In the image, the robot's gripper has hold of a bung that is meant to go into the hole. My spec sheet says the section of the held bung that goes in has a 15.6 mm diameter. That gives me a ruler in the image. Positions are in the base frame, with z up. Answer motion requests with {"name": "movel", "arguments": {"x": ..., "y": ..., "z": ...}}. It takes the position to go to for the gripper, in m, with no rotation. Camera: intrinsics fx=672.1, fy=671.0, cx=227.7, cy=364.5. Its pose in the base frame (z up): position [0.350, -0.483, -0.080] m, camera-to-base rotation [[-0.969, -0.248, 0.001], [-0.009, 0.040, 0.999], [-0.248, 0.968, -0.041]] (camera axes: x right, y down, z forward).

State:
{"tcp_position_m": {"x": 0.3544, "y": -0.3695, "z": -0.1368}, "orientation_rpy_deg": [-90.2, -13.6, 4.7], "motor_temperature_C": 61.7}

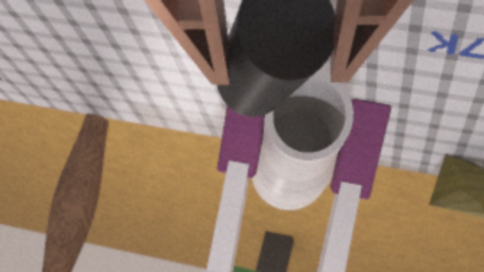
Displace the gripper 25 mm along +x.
{"name": "movel", "arguments": {"x": 0.3794, "y": -0.3695, "z": -0.1368}}
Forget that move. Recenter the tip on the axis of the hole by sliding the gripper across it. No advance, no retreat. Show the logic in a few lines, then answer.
Now at {"x": 0.3544, "y": -0.3695, "z": -0.1368}
Move by {"x": -0.0132, "y": -0.0001, "z": -0.0005}
x: 0.3544 - 0.0132 = 0.3412
y: -0.3695 - 0.0001 = -0.3696
z: -0.1368 - 0.0005 = -0.1373
So: {"name": "movel", "arguments": {"x": 0.3412, "y": -0.3696, "z": -0.1373}}
